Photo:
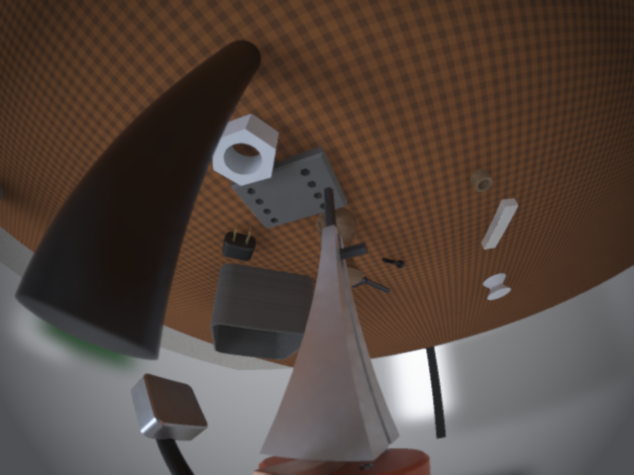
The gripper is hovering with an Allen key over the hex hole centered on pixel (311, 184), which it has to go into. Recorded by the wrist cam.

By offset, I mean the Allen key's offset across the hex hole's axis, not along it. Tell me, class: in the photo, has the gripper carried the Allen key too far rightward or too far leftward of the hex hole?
It has carried it too far rightward.
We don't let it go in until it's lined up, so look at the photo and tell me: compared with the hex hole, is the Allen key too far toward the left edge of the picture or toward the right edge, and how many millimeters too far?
Toward the right edge, 11.3 mm
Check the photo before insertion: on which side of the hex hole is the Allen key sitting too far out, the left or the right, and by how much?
The right, 11.3 mm
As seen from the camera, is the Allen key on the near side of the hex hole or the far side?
near
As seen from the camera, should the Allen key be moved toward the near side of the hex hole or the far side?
far
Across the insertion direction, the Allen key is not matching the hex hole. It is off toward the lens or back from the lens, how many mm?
Toward the lens, 3.0 mm.
